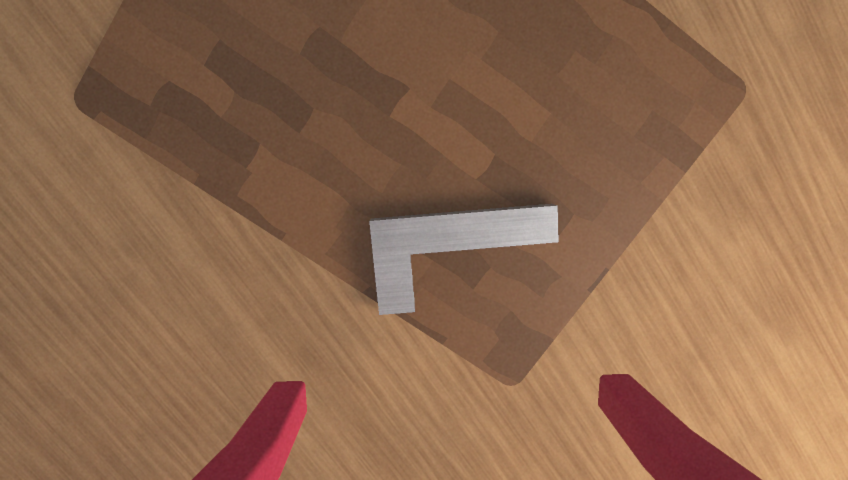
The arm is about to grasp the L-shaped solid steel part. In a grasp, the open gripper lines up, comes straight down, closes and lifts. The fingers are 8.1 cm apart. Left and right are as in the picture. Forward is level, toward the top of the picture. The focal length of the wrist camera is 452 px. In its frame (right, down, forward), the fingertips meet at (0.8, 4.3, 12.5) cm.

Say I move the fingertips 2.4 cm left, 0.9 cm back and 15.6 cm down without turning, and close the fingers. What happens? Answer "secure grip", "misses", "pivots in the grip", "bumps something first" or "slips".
secure grip

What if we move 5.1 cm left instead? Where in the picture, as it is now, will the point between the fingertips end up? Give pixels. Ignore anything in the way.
(267, 396)

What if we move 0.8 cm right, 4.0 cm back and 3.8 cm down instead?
(464, 437)

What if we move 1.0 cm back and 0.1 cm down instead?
(452, 425)

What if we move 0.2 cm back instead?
(453, 402)

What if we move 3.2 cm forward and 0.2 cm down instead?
(454, 281)

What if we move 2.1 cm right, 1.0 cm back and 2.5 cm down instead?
(508, 381)

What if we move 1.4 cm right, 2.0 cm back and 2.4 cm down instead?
(486, 410)

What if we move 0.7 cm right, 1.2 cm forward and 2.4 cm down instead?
(470, 321)
